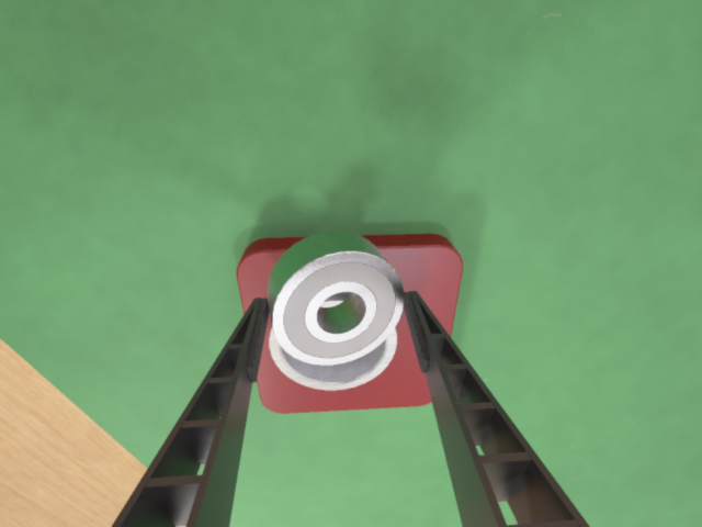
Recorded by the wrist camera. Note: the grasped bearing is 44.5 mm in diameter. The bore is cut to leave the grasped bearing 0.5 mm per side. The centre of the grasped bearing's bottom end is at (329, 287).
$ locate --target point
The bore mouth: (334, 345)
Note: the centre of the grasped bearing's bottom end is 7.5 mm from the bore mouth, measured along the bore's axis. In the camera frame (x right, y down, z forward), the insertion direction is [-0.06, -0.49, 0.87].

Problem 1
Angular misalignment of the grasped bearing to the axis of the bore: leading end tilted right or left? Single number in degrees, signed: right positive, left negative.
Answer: -14
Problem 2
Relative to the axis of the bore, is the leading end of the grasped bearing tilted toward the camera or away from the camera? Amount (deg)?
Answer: 0 degrees
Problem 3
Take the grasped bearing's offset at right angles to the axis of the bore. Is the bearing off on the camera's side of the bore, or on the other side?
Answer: the camera's side
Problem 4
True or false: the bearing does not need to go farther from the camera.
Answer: False
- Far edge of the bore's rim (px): (334, 383)
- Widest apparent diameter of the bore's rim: 106 px
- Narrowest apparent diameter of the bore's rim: 80 px
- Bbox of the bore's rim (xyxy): [280, 302, 386, 383]
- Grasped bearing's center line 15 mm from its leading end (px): (341, 311)
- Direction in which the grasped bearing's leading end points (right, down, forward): [-0.30, -0.48, 0.83]
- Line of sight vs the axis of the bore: 42 degrees
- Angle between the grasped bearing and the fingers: 15 degrees
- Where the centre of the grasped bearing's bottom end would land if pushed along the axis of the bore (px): (329, 277)
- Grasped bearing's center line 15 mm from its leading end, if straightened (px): (330, 312)
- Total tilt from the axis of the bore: 14 degrees
